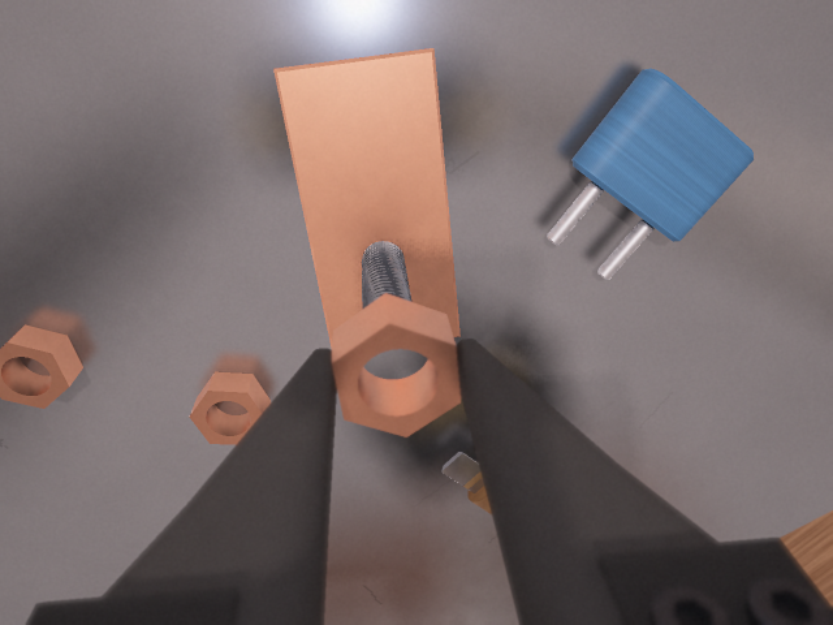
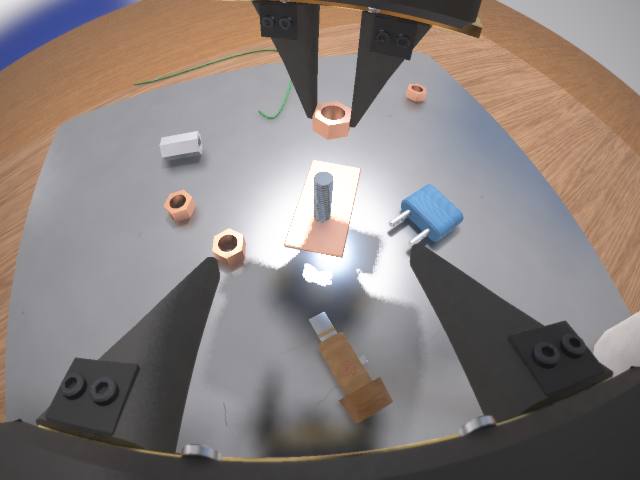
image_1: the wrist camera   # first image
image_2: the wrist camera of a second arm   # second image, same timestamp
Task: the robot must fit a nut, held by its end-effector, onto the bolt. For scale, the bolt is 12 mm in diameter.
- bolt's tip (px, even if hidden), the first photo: [388, 324]
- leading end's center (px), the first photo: [394, 349]
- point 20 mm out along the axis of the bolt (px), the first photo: [393, 373]
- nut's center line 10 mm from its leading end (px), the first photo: [398, 382]
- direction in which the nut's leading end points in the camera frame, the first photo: [-0.10, -0.48, 0.87]
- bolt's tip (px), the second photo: [323, 177]
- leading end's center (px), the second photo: [332, 127]
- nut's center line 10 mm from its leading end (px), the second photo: [333, 112]
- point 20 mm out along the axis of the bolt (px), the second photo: [325, 153]
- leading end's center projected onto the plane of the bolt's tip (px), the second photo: [329, 165]
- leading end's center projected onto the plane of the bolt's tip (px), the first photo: [387, 278]
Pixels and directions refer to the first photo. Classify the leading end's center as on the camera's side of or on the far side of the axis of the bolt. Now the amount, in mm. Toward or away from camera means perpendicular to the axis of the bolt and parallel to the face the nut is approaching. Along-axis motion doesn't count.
camera's side, 11 mm
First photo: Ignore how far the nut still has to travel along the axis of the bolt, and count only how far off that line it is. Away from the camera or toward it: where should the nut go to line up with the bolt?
Away from it
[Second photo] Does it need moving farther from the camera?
No.
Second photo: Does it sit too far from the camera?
Yes.
